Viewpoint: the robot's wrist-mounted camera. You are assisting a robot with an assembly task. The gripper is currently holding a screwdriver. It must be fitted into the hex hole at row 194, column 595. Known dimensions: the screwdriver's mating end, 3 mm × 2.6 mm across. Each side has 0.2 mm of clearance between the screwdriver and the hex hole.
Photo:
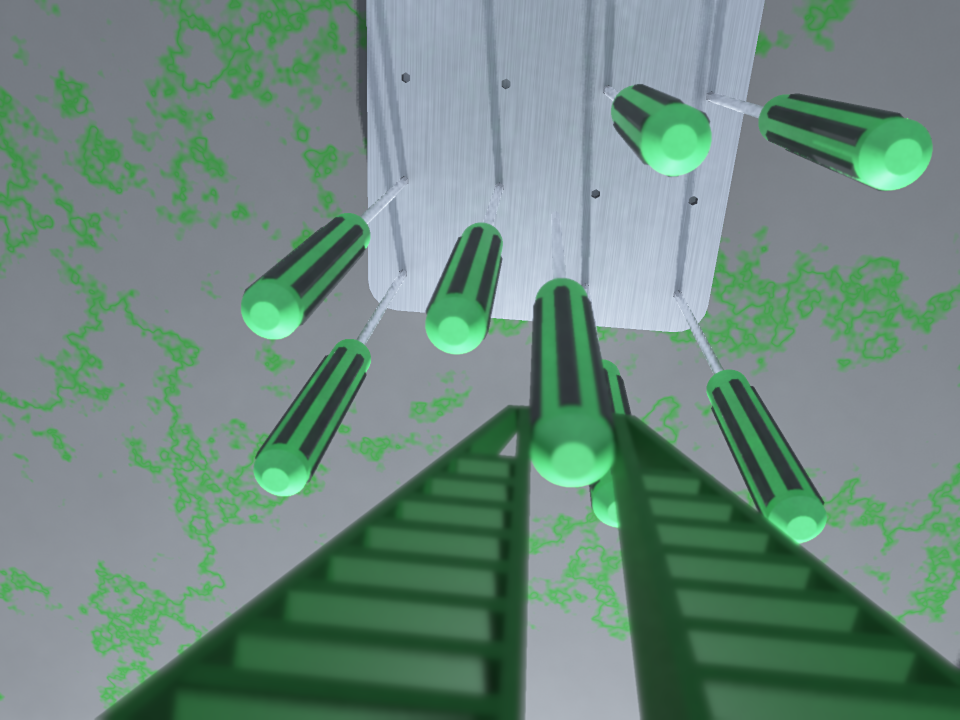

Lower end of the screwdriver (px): (555, 215)
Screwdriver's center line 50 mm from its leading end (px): (558, 258)
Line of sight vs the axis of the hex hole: 11 deg
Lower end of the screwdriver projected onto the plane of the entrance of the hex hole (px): (554, 194)
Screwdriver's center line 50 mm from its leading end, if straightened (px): (557, 258)
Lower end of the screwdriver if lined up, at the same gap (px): (603, 215)
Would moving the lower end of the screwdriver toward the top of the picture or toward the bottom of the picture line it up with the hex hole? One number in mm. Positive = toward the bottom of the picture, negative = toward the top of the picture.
-0.3
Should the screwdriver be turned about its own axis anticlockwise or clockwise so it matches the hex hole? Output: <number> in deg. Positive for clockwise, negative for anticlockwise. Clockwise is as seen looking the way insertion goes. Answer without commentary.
0
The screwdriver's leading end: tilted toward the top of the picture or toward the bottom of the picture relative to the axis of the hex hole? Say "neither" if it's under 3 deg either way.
neither
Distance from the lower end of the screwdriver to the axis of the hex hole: 14.7 mm
